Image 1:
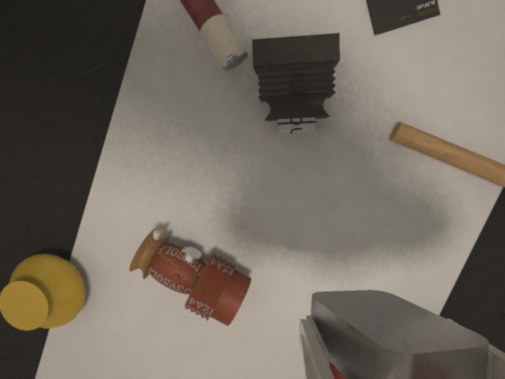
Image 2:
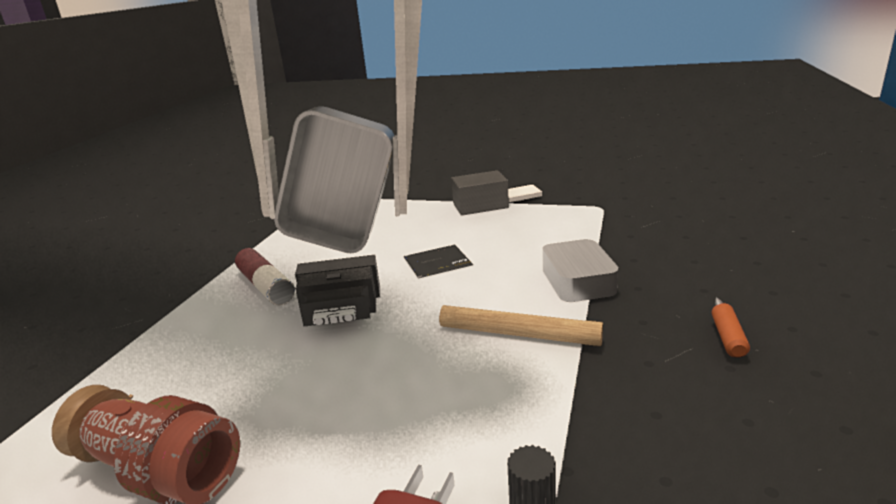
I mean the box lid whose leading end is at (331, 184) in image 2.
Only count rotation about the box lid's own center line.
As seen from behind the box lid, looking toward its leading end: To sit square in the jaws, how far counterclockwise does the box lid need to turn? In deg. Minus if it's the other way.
-17.0

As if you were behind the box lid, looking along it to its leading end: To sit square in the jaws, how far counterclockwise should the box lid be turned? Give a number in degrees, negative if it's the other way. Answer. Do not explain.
-17.0

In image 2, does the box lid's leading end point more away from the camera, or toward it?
Toward
